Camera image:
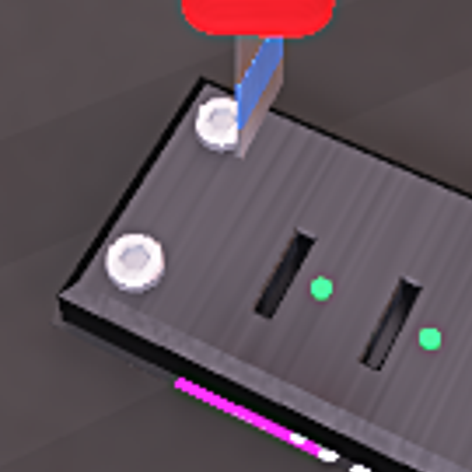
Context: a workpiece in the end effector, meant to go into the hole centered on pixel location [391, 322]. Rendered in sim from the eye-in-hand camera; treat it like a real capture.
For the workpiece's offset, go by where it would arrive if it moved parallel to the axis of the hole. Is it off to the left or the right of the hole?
left

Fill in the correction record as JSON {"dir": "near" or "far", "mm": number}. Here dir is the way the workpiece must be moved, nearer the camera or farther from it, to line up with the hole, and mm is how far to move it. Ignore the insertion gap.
{"dir": "near", "mm": 3.5}

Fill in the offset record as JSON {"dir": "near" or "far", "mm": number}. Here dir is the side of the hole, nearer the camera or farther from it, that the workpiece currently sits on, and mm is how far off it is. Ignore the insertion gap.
{"dir": "far", "mm": 3.5}

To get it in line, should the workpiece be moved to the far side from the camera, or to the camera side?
To the camera side, 3.5 mm.
